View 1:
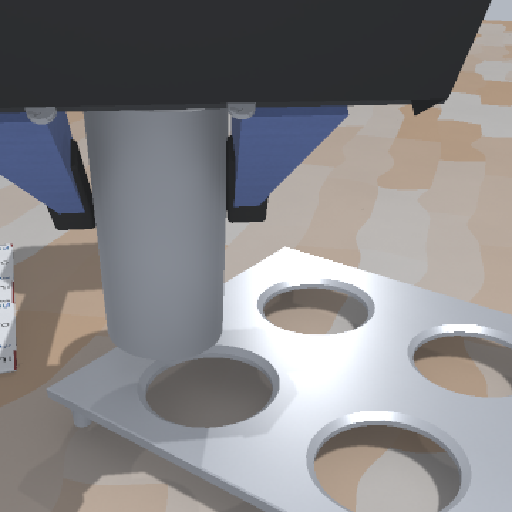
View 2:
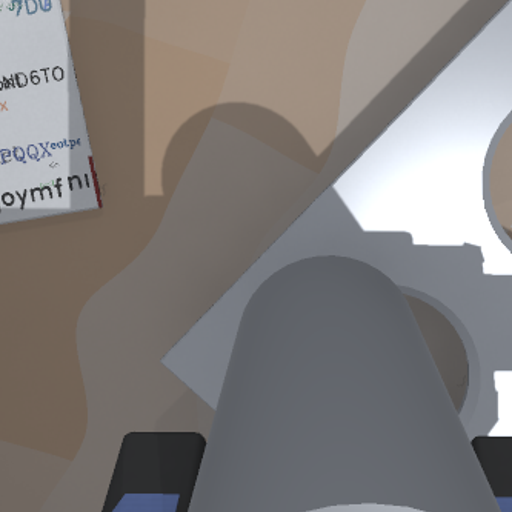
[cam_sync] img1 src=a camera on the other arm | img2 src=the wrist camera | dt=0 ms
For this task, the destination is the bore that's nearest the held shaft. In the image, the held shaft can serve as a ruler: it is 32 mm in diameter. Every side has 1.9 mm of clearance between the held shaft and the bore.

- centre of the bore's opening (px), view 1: (209, 382)
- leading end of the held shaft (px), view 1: (165, 326)
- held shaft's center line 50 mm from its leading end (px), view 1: (158, 145)
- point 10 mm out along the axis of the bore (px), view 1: (207, 352)
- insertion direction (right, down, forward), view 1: [-0.01, 0.79, 0.61]
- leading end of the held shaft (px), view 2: (327, 341)
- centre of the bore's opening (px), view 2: (382, 380)
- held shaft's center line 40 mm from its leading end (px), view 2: (339, 494)
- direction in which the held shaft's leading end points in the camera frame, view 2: [-0.07, -0.16, 0.99]
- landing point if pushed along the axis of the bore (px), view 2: (329, 319)
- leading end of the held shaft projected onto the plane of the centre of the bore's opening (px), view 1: (169, 360)
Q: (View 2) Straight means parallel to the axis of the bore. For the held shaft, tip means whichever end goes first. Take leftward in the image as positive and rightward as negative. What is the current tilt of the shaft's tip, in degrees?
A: 3°
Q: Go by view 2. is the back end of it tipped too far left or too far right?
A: right
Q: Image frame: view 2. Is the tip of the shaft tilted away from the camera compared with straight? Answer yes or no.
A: no
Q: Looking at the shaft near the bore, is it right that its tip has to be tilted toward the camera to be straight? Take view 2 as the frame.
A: No
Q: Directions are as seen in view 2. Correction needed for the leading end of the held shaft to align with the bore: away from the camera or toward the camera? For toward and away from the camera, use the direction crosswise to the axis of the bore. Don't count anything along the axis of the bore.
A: away
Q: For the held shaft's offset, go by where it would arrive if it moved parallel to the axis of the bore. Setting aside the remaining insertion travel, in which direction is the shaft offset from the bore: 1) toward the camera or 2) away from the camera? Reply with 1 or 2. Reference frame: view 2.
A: 1
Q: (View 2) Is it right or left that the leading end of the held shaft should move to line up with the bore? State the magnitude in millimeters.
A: right, 10 mm
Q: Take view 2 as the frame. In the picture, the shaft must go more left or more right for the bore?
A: More right
